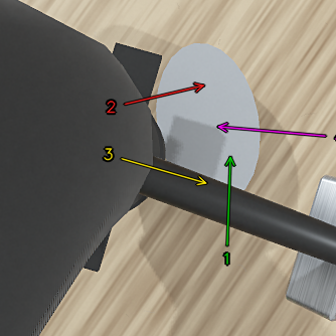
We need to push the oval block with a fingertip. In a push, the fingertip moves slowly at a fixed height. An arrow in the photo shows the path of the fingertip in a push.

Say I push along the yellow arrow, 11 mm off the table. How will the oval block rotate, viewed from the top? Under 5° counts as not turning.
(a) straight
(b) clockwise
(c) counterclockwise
c
